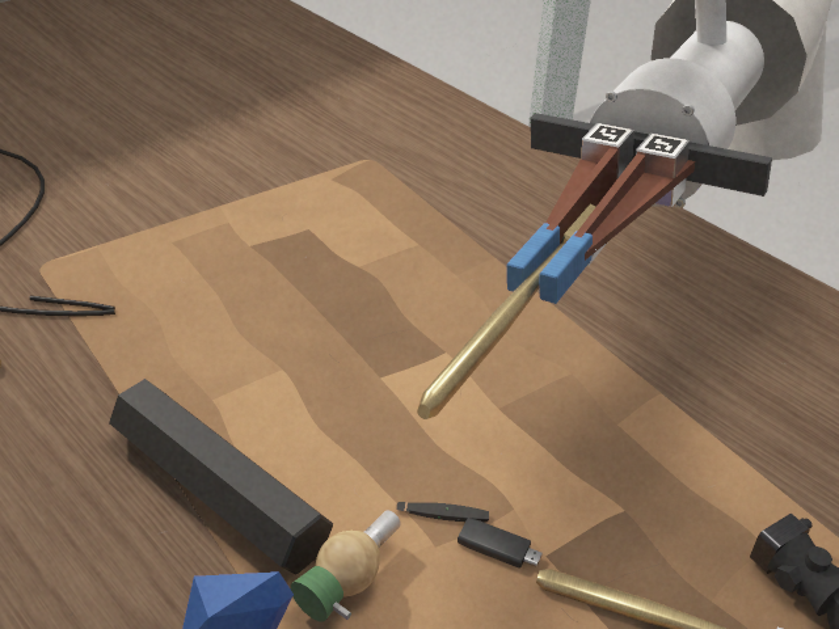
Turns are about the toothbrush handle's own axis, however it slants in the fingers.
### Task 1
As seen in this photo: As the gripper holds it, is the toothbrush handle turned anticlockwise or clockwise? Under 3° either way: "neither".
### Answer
Clockwise
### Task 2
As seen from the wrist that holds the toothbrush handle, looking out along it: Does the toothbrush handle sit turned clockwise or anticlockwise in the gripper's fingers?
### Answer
Anticlockwise
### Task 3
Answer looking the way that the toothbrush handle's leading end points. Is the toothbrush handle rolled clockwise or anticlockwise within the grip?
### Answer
Anticlockwise
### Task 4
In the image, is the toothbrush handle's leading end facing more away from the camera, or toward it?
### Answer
Toward
